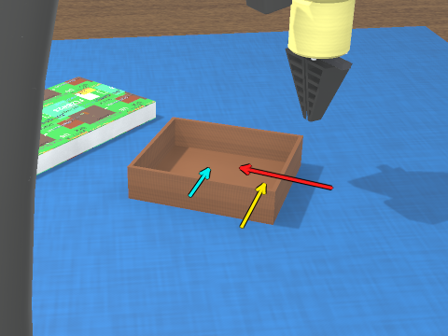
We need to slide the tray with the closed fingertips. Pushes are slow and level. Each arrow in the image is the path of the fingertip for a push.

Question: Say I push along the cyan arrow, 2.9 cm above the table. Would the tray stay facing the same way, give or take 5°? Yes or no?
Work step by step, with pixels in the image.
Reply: The push goes from [190, 195] to [208, 169].
In the image, it goes mostly up.
The center of mass is at [218, 171]. Projected to the push's height, it's at [218, 155].
The push's line passes through the center of mass.
Pushing up, through the center of mass, slides it with almost no turn.
Answer: Yes
